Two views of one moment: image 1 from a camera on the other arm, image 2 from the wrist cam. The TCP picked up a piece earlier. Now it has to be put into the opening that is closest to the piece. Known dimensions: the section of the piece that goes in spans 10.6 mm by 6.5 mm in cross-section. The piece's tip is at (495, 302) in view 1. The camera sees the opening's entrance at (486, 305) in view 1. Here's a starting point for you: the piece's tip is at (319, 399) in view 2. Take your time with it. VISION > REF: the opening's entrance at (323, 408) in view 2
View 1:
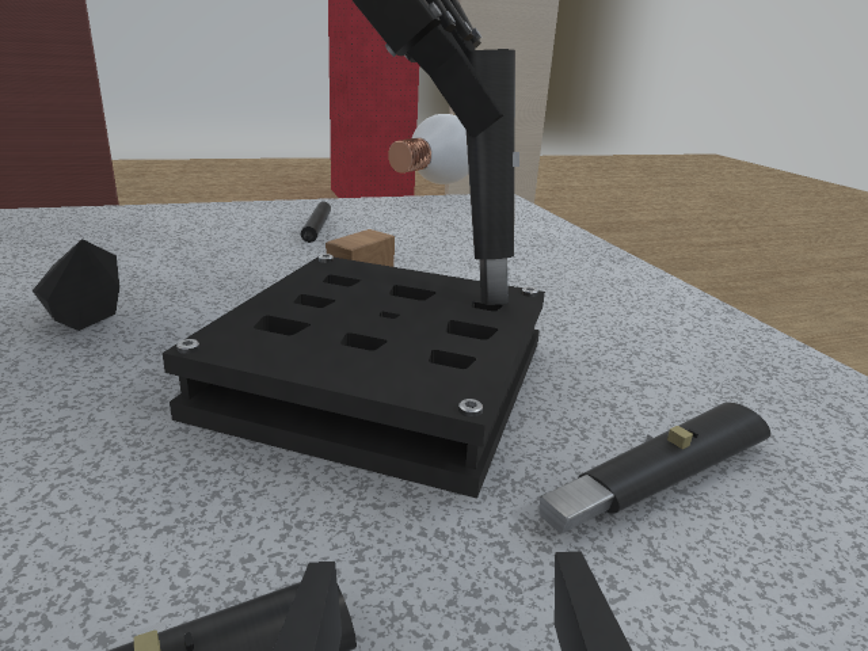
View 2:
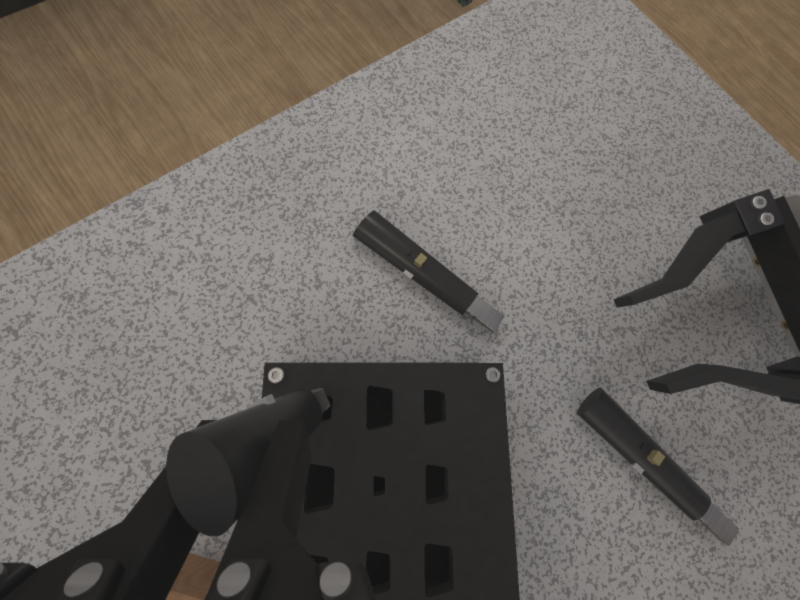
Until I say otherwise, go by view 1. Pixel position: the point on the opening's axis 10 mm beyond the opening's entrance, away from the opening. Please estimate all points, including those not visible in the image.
(488, 281)
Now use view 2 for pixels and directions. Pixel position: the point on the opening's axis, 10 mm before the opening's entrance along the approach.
(320, 408)
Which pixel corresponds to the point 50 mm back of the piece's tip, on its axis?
(278, 429)
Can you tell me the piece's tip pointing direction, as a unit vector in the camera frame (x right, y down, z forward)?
[0.00, 0.10, 1.00]
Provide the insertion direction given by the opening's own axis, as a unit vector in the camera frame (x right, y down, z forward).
[-0.11, 0.25, 0.96]
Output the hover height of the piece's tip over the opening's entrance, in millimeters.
1.5 mm
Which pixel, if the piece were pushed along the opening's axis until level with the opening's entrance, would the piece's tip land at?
(320, 399)
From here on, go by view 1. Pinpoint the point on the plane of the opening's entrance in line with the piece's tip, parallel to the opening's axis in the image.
(495, 306)
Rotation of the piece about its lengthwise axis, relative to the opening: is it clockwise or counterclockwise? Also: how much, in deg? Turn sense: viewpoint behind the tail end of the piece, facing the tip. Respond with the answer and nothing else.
Counterclockwise, 26°
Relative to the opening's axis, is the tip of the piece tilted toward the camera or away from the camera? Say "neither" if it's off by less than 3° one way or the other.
Toward
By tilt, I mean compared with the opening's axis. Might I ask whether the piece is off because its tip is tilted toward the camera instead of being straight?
Yes
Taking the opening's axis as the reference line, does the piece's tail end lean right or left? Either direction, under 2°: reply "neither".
Left
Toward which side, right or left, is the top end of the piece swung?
left
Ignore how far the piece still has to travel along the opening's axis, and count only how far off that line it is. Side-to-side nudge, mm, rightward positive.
-3.6 mm
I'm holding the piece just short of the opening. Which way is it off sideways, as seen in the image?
Right.
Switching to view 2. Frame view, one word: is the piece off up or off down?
up
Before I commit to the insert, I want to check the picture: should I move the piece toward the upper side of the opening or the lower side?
Move it toward the lower side in the picture.
